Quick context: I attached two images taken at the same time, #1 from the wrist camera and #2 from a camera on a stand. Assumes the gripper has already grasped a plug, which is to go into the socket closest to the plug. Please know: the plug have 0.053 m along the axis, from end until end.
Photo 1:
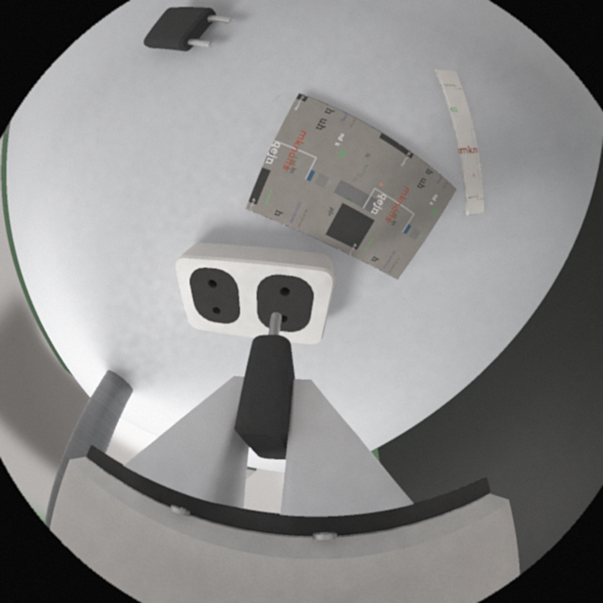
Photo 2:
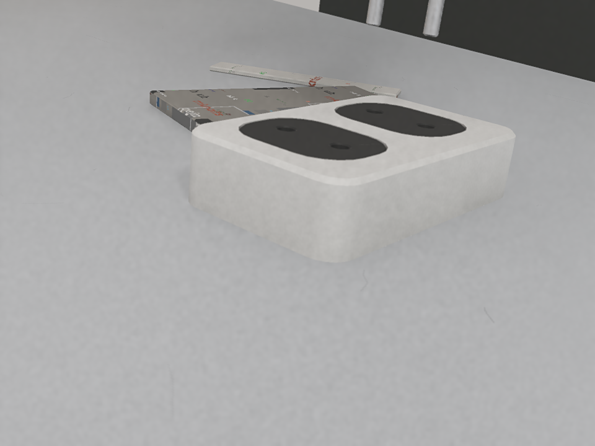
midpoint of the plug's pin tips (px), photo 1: (279,331)
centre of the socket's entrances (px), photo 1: (284,306)
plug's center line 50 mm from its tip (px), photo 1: (268,440)
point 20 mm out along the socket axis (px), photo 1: (279,330)
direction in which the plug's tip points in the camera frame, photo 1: [-0.03, -0.56, 0.83]
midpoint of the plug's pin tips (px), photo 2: (401,30)
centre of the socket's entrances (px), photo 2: (399,118)
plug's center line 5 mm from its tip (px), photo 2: (404,13)
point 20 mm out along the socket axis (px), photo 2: (409,52)
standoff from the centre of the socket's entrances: 2.6 cm
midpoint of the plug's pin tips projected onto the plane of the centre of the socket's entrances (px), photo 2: (388,115)
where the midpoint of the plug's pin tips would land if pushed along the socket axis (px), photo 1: (285,299)
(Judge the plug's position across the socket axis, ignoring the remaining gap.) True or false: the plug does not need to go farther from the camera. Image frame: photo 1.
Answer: False
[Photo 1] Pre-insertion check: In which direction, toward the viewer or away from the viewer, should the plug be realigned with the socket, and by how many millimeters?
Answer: Away from the viewer, 4 mm
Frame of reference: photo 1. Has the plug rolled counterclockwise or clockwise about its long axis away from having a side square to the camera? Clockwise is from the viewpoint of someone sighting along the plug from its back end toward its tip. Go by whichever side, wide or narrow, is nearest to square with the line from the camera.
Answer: counterclockwise
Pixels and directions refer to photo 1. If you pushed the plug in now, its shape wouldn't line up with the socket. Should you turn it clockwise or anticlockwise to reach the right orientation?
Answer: Turn it clockwise.
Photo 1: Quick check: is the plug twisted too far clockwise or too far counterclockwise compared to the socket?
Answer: counterclockwise
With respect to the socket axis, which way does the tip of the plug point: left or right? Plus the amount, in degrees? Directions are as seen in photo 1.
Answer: left, 3°
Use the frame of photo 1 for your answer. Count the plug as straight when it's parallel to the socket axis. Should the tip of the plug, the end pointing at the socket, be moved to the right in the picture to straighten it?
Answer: Yes
